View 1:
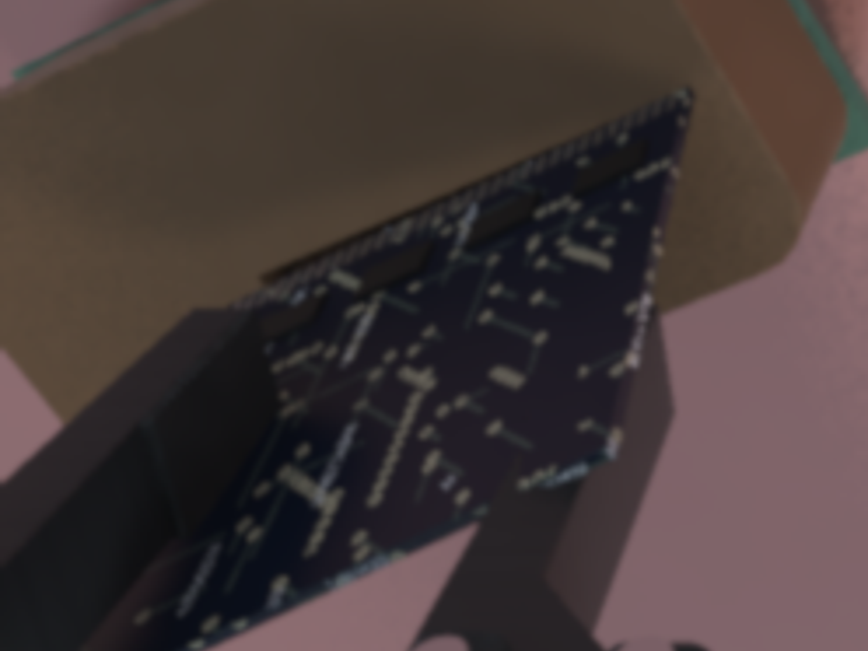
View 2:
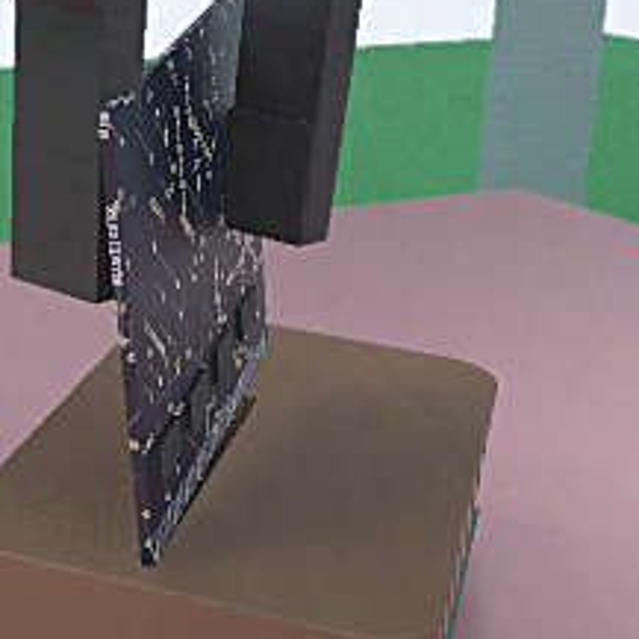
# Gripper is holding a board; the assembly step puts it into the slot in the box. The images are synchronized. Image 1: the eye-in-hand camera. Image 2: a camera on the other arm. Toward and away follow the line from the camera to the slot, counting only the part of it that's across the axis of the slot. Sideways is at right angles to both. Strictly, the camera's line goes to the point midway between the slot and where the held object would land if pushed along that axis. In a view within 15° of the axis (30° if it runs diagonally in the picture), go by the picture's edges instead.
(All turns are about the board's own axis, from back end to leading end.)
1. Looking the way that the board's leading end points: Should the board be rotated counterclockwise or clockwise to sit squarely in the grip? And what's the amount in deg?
22 degrees clockwise

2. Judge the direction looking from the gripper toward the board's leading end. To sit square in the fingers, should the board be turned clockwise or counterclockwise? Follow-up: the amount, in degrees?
22 degrees clockwise

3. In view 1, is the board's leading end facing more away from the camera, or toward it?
Away

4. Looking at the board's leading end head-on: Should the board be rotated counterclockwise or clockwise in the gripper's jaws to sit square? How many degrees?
22 degrees counterclockwise
